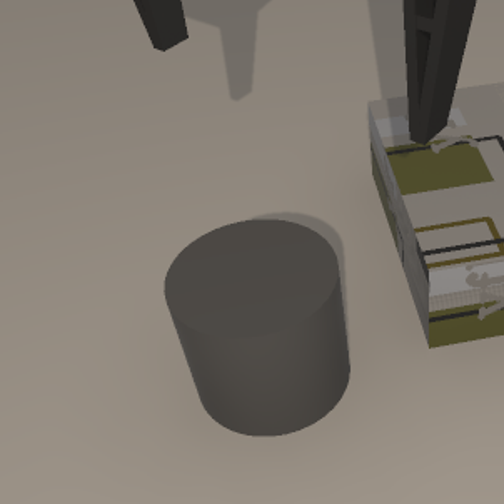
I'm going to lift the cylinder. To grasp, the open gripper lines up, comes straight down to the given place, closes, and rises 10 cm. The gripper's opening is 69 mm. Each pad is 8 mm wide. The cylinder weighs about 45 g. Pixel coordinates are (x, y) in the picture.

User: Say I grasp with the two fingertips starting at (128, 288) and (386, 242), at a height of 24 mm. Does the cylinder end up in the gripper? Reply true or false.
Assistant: false
